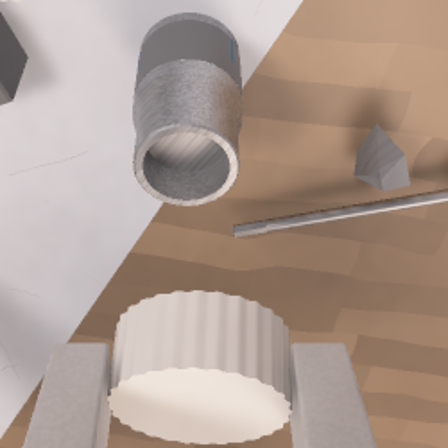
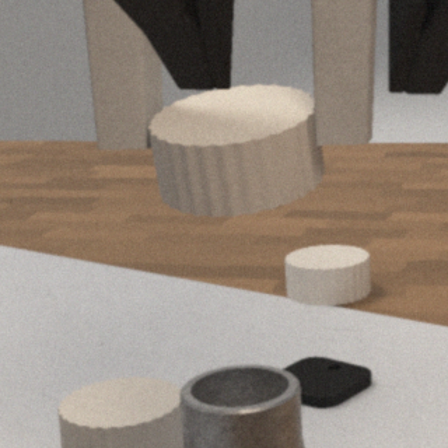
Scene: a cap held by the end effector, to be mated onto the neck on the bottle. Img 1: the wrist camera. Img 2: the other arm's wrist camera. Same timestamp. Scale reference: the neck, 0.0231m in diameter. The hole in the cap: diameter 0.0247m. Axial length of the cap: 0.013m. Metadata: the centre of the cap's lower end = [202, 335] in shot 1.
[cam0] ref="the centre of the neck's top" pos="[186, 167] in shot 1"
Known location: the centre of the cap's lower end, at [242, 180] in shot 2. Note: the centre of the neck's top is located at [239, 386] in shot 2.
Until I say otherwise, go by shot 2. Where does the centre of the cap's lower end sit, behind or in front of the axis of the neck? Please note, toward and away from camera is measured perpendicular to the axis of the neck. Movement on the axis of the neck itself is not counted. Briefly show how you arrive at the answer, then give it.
Shot 2: leading end at [242, 180], neck at [239, 386]
Shot 1: leading end at [202, 335], neck at [186, 167]
Let g be the gap along the axis, d the offset away from shot 2's camera, and s the offset to the right in shot 2
s ≈ 2.9 mm
In shot 2 it looks 36.5 mm out along the axis: 0.92 g + 0.38 d = 36.5
In shot 1 it looks 29.2 mm out along the axis: 0.64 g - 0.75 d - 0.17 s = 29.2
Solving: g = 41.4 mm, d = -4.2 mm
=> In front

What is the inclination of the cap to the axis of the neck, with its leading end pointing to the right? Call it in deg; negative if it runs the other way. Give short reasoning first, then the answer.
Leading end at [242, 180]
10 mm back along its center line: [234, 129]
If it were straight, that would be at [239, 126]
The difference has a component of 4.7 px to the left
At about 5.55 px/mm, that's 4.7 / 5.55 = 0.8 mm
Its tail end leans asin(0.8 / 10) = 5° that way, so its leading end points to the right
=> 5

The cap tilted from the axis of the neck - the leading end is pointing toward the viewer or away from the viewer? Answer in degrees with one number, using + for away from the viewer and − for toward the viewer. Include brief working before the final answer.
If it were straight, the cap would be seen about 77° from end-on
It's seen about 67° from end-on
Its tail end leans 77 - 67 = 10° toward the viewer, so its leading end points away from the viewer
=> 10
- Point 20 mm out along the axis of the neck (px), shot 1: [184, 233]
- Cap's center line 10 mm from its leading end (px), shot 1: [199, 390]
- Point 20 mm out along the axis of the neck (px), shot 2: [233, 286]
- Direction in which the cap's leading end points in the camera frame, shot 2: [0.12, 0.93, 0.34]
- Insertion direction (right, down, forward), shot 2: [0.05, 0.99, 0.16]
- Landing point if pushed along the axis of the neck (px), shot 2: [255, 394]
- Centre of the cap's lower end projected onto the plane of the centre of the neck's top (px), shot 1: [203, 181]
